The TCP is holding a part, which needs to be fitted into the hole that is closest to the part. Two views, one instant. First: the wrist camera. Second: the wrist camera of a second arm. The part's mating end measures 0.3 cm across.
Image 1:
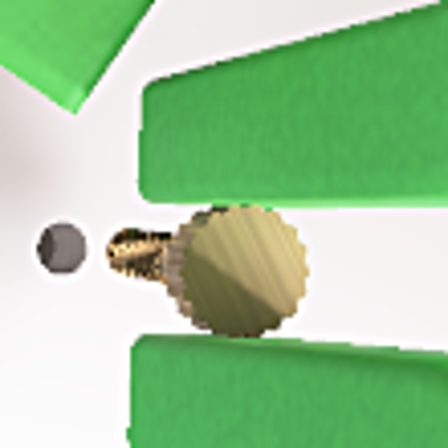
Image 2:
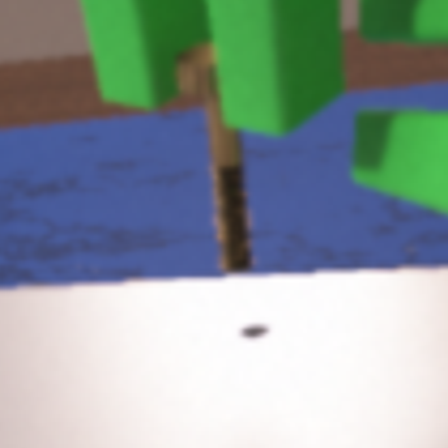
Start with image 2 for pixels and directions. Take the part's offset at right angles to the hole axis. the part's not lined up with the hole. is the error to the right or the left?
to the left
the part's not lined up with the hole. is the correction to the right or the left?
to the right
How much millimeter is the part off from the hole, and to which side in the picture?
1 mm to the left
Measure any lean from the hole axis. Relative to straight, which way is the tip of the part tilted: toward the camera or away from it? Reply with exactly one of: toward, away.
toward
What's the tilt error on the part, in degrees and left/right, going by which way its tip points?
1.9° left
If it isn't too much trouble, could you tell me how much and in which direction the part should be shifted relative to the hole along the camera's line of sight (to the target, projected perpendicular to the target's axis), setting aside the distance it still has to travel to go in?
1 mm away from the camera
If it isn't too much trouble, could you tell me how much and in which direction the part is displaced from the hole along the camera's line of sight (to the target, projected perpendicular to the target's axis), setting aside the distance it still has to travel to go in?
1 mm toward the camera
